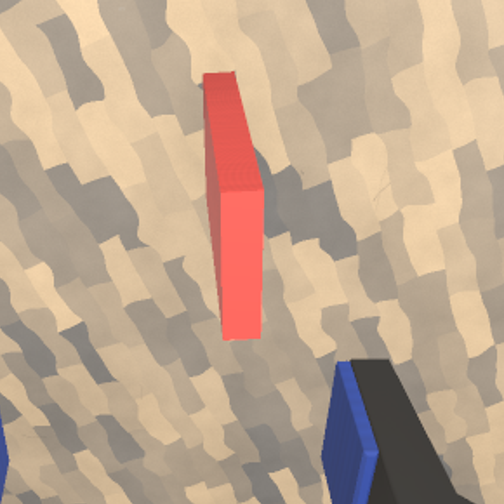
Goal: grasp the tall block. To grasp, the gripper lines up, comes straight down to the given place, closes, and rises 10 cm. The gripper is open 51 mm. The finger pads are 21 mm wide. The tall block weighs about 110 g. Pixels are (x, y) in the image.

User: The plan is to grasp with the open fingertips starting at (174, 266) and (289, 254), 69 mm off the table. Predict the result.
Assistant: It's held firmly, and lifts cleanly.
